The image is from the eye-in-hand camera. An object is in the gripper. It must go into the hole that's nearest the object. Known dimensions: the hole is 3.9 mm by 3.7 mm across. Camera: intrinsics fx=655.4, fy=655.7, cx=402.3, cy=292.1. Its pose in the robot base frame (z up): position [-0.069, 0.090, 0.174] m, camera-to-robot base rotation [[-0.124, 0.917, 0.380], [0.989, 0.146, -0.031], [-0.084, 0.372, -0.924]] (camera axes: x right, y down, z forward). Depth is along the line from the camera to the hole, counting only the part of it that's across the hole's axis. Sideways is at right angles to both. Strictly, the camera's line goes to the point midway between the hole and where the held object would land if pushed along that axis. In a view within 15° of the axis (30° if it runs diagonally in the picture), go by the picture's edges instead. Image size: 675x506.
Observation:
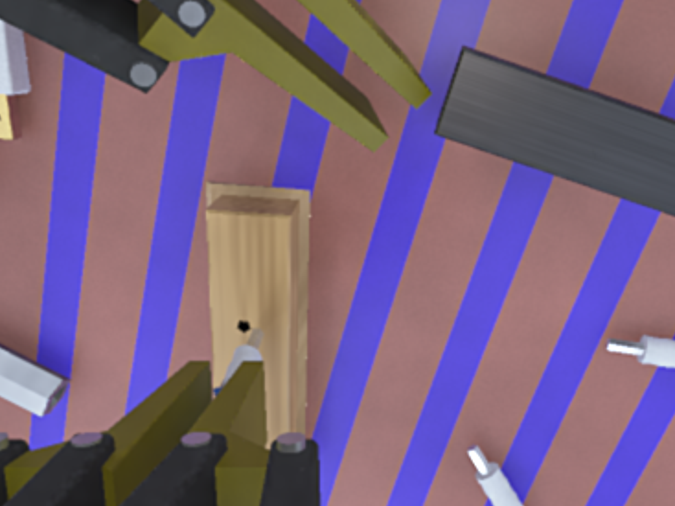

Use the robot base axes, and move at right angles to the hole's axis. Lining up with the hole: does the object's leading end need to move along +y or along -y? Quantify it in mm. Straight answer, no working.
4.0 mm -y

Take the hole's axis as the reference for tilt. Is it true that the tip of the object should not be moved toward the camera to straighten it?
Yes

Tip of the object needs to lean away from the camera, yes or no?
Yes

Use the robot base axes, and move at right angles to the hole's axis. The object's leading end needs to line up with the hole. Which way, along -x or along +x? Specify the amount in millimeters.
0.6 mm -x

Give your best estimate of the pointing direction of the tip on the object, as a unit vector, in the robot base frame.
[-0.27, -0.03, -0.96]

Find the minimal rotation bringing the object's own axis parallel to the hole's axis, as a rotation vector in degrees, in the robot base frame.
[-3, -16, 1]

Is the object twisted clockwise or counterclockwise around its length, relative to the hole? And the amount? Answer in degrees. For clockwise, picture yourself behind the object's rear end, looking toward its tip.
Hard to tell from this view: somewhere between 13.0° clockwise and 26.0° counterclockwise. A closer look or another angle would help.

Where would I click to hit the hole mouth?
[243, 326]

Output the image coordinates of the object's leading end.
[257, 332]

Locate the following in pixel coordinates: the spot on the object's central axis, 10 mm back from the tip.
[247, 357]

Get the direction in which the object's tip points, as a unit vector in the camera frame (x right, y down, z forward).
[0.08, -0.61, 0.79]

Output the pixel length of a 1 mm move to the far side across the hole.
3.3

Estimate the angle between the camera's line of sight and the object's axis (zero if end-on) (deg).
44.3

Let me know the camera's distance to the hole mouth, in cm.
18.2 cm

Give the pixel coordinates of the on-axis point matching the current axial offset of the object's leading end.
[242, 328]

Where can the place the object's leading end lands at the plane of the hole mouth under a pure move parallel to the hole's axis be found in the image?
[258, 329]

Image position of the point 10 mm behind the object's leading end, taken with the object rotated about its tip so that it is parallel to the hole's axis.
[250, 349]
